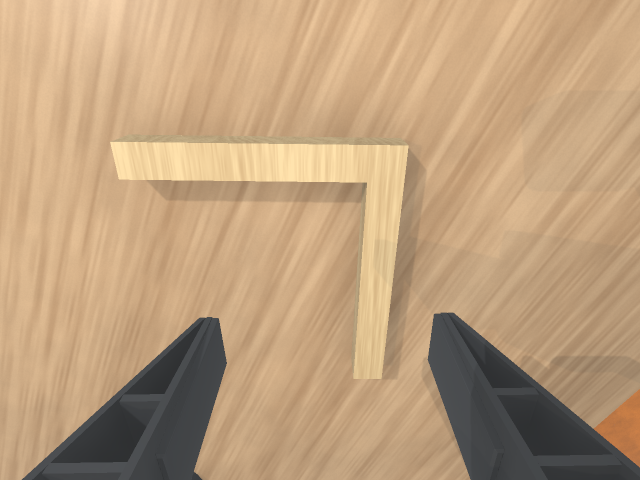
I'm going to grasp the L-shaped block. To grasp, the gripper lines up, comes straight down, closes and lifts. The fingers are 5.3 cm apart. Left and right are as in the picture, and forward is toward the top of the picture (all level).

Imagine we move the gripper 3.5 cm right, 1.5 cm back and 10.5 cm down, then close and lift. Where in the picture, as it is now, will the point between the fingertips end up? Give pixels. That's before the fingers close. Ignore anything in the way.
[389, 226]

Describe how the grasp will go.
It's held firmly, and lifts cleanly.
